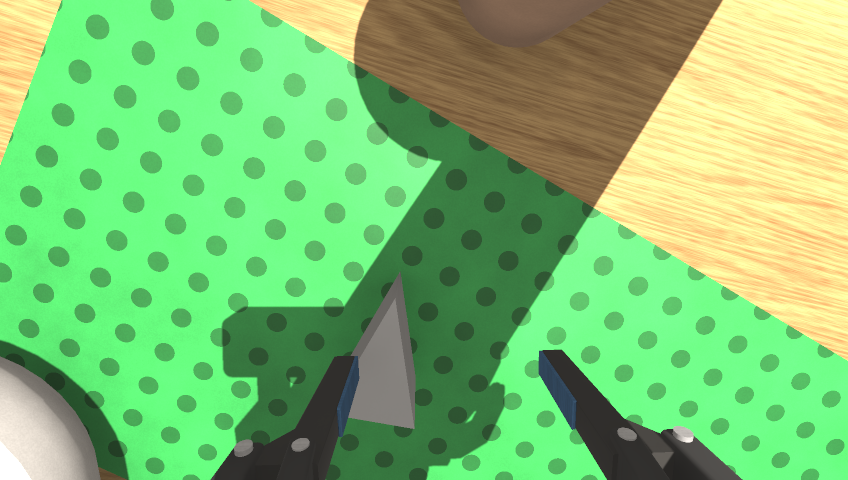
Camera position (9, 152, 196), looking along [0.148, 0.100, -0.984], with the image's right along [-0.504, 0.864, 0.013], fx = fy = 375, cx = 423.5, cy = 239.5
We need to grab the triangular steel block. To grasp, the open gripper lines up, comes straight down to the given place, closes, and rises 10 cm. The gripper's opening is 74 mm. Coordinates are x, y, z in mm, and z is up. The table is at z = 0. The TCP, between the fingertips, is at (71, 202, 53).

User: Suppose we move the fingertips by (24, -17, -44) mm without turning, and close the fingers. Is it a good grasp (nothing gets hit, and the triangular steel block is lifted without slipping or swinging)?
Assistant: Yes

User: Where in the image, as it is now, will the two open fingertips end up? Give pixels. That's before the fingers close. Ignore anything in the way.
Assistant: (322, 346) and (461, 342)
